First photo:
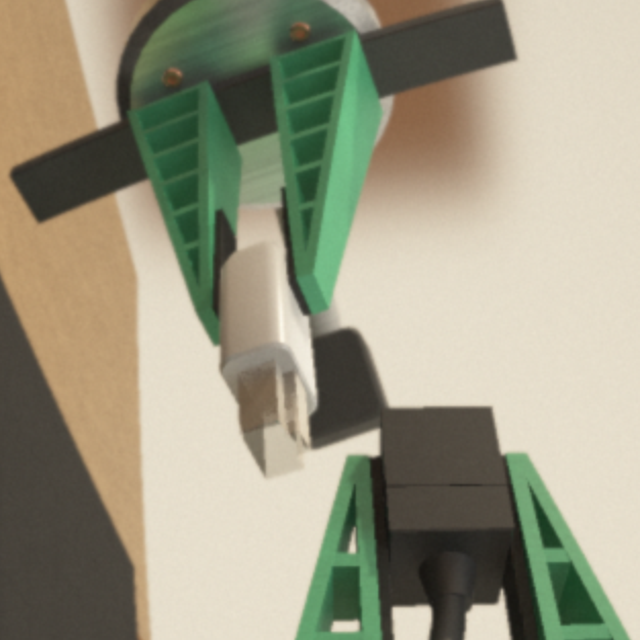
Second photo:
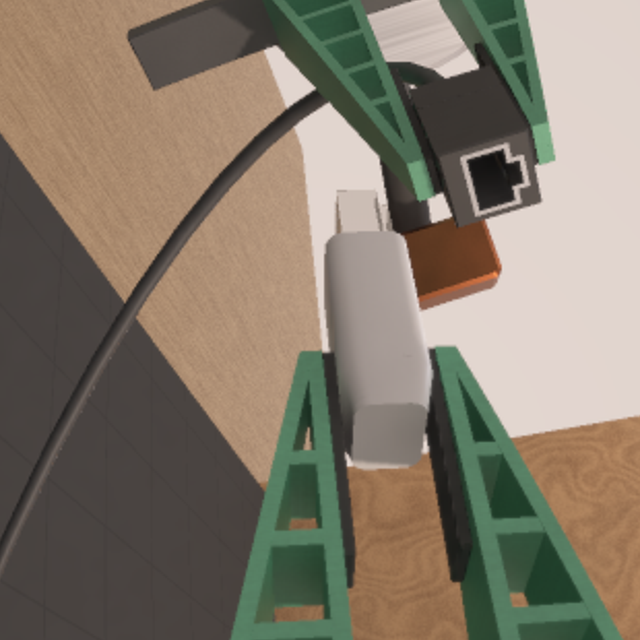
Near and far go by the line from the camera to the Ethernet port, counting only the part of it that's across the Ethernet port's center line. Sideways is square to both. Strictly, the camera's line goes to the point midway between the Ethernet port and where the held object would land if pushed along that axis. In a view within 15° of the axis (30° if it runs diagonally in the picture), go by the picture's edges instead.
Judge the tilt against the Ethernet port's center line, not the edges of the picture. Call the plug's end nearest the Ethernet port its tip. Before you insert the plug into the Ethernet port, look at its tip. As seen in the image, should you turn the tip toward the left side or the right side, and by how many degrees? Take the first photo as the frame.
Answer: The left side, 4 degrees
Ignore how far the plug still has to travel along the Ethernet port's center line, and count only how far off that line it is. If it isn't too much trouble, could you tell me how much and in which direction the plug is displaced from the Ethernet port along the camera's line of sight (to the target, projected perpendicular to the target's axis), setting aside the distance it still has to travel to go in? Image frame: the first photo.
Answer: 3.0 mm away from the camera
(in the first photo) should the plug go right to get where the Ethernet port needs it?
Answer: yes
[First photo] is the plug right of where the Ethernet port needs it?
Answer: no
